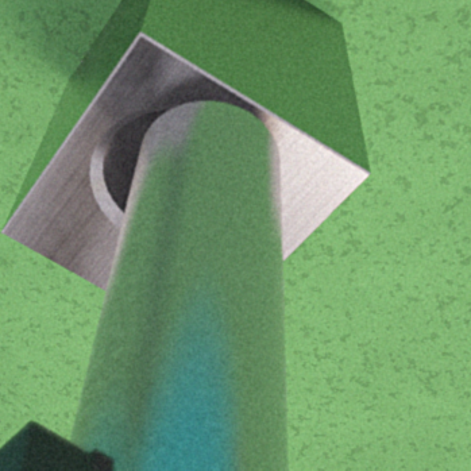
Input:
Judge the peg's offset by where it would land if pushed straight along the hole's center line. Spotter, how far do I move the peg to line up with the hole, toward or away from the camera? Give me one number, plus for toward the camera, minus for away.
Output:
-9 mm
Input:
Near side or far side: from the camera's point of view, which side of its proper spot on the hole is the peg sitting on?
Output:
Near side
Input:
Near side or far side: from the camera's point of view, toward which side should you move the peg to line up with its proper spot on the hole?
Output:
Far side
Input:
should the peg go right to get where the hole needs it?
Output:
no
